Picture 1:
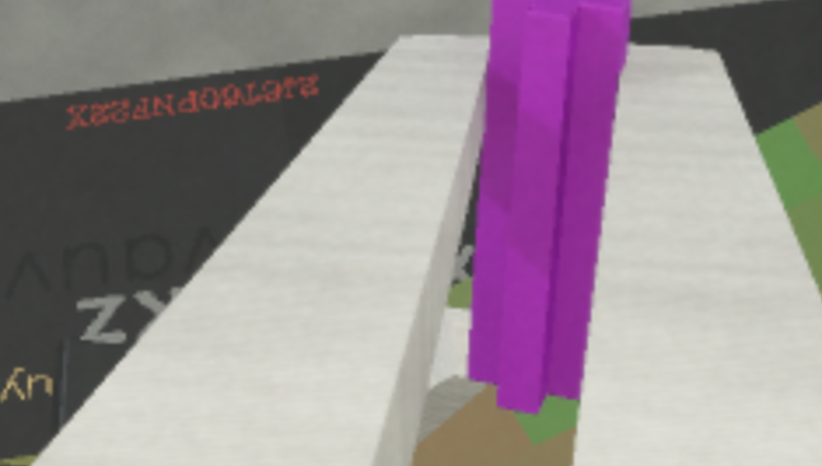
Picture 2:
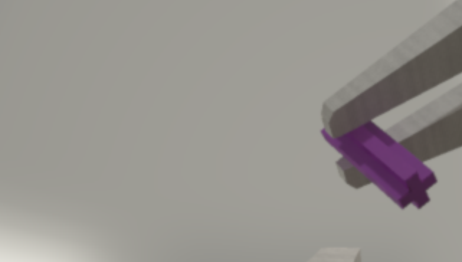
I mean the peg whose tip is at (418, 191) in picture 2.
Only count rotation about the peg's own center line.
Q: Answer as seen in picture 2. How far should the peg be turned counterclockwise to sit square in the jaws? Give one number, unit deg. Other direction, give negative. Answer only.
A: -9
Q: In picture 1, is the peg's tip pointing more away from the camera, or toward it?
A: away
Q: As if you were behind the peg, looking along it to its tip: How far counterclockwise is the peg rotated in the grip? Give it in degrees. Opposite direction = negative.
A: -9
